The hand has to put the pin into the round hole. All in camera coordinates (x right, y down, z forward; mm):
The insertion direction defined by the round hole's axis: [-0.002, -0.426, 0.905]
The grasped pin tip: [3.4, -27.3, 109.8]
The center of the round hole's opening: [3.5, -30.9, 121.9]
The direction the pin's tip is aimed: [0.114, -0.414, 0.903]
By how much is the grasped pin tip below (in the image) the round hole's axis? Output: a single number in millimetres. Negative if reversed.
-1.9

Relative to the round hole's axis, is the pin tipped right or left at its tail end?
Left

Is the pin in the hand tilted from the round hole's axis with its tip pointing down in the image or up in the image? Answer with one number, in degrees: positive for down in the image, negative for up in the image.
0.6
